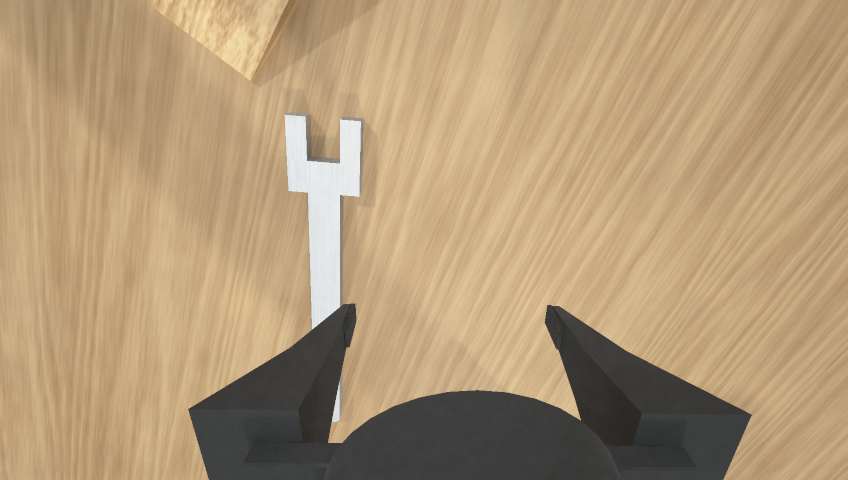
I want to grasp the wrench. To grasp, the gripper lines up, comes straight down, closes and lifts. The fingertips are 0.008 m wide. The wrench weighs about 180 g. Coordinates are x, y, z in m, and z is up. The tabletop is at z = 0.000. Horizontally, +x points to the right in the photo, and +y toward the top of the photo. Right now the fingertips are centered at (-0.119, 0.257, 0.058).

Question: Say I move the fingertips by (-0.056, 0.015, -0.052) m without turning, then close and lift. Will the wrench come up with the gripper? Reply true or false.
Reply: true

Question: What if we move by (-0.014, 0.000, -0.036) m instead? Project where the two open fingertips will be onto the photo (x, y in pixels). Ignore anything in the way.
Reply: (336, 265) and (492, 267)

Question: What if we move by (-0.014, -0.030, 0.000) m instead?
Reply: (326, 376) and (501, 378)

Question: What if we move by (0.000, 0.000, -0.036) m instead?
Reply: (368, 265) and (524, 267)

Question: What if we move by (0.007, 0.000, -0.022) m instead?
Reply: (381, 281) and (549, 283)

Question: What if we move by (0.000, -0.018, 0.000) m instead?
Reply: (359, 351) and (540, 352)
